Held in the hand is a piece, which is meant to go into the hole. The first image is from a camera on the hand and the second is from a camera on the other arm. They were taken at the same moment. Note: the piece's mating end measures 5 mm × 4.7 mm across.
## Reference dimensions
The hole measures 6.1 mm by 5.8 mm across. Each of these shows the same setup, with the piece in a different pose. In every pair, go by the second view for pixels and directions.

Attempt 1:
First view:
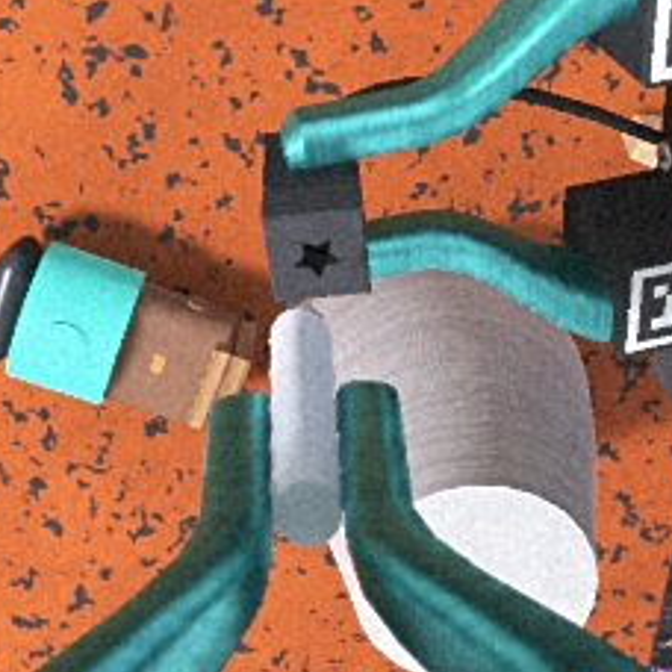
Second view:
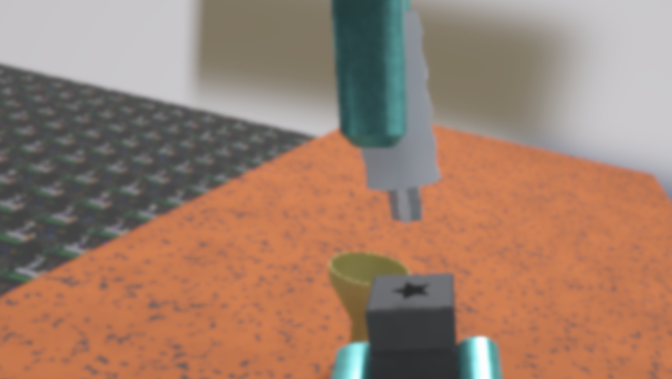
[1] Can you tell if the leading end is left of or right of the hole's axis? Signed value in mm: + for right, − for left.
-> 0.4
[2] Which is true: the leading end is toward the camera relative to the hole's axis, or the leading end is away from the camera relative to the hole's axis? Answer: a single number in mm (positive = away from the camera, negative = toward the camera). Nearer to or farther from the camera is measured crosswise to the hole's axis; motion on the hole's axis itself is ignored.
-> 2.2
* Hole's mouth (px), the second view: (411, 290)
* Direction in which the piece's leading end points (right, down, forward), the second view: [0.12, 0.91, 0.39]

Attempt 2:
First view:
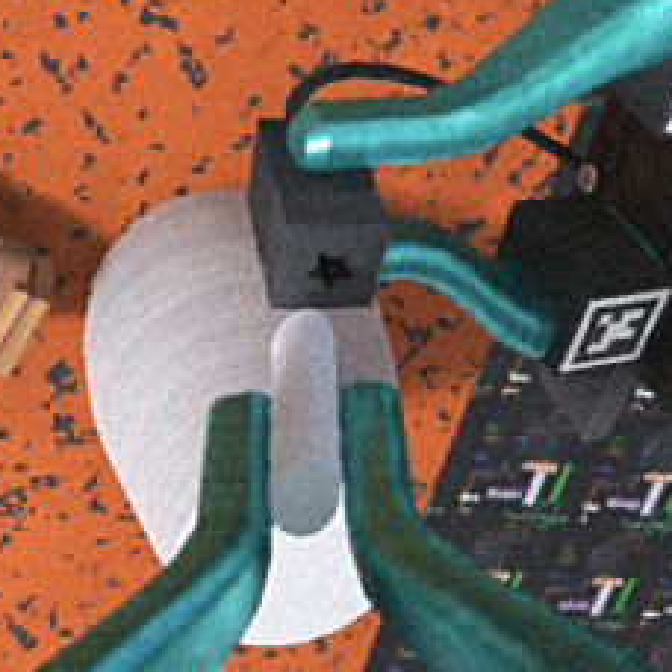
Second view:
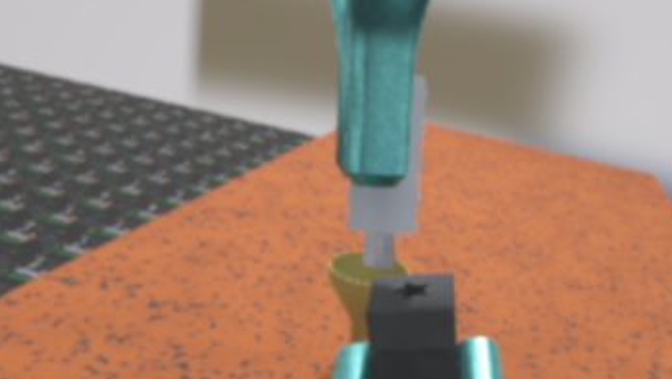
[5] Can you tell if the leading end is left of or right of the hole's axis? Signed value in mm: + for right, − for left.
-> -4.6
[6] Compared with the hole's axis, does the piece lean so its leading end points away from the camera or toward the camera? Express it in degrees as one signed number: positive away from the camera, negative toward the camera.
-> -10
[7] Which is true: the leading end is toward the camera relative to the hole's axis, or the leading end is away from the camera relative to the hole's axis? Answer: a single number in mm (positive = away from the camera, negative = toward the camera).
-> 3.8
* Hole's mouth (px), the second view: (411, 290)
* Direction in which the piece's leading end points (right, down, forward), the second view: [-0.07, 0.97, 0.21]

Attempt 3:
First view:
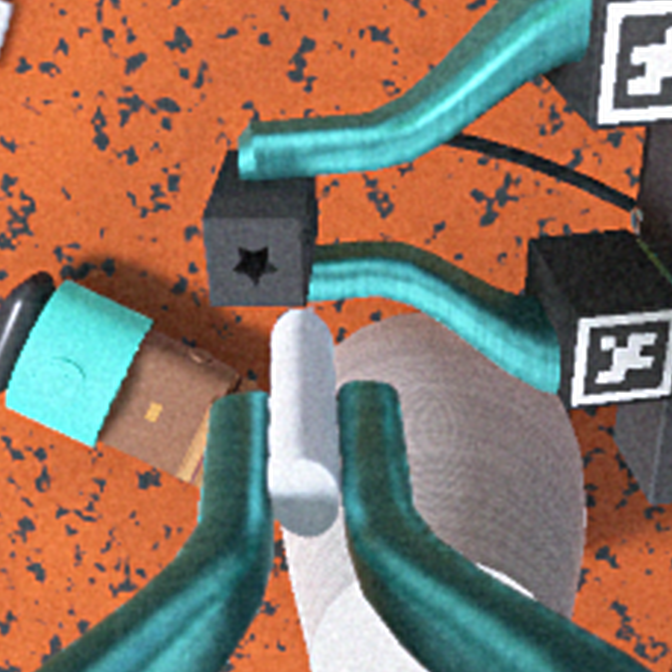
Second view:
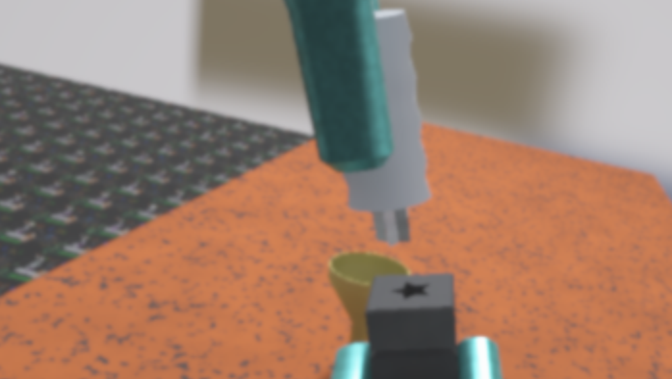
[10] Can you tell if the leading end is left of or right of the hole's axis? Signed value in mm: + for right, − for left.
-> -1.7
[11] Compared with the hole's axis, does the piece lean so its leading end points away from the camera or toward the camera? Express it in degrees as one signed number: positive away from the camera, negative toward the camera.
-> 5
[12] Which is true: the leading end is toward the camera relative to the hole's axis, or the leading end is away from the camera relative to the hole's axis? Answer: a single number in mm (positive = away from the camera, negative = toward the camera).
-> -6.9
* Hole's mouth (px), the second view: (411, 290)
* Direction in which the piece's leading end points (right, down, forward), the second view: [0.11, 0.88, 0.47]

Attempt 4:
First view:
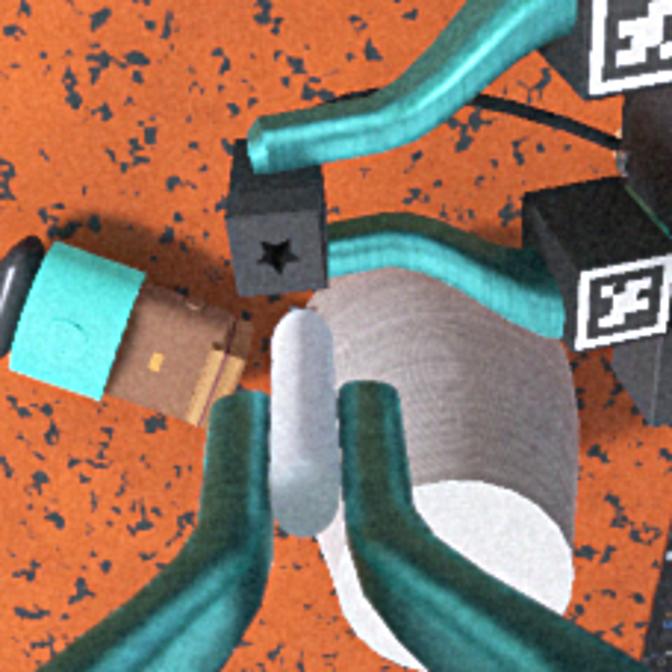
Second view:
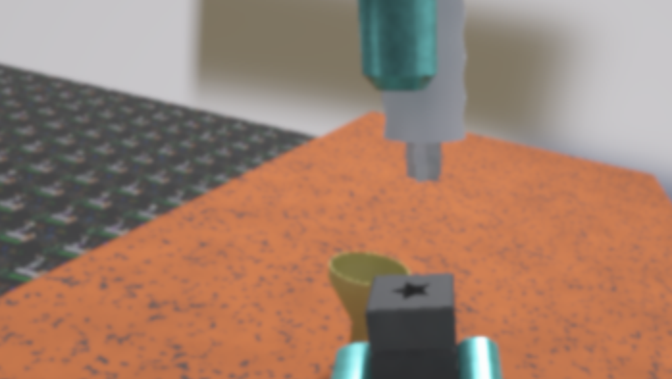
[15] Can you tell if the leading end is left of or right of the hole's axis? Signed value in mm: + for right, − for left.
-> 3.1
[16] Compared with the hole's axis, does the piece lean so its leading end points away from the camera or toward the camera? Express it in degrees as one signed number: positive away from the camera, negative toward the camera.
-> 1
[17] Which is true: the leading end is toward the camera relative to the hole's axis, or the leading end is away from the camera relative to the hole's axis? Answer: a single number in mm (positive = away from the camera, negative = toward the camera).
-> -4.0
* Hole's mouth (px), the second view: (411, 290)
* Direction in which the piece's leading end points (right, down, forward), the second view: [0.01, 0.91, 0.41]

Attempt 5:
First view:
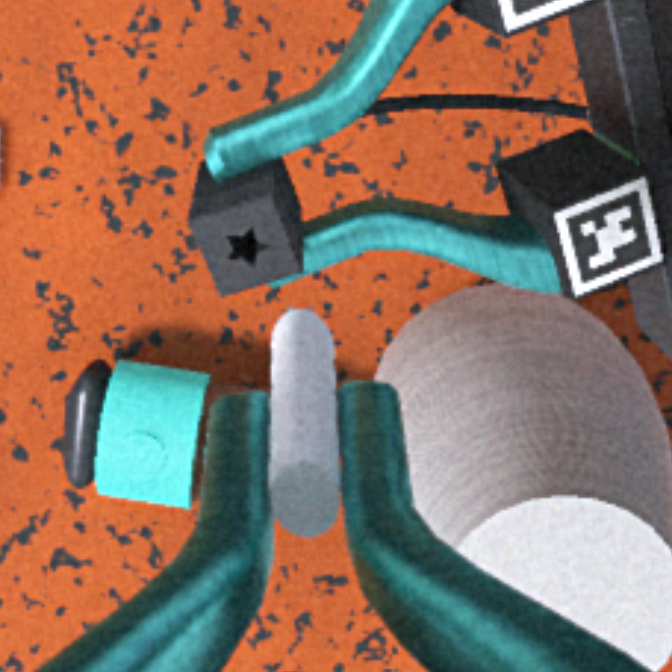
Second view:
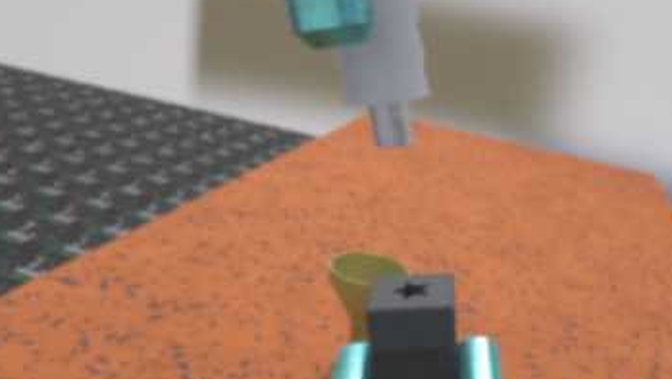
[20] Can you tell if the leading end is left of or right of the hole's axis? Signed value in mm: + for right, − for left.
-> -0.8
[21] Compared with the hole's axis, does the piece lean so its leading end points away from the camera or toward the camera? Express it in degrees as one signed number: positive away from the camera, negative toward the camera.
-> -2
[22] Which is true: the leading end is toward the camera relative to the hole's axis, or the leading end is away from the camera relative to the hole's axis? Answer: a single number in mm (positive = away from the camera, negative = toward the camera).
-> -7.9
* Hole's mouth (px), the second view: (411, 290)
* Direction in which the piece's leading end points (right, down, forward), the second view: [0.14, 0.92, 0.36]
